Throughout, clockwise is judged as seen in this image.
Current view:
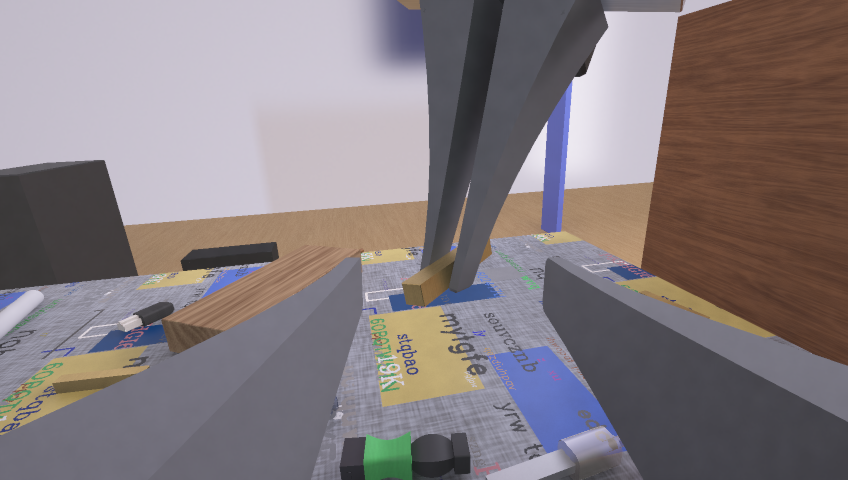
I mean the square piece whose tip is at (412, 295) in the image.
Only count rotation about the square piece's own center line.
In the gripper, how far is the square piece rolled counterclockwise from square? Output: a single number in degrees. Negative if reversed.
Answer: 19

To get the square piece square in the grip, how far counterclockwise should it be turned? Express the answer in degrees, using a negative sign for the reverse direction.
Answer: -19
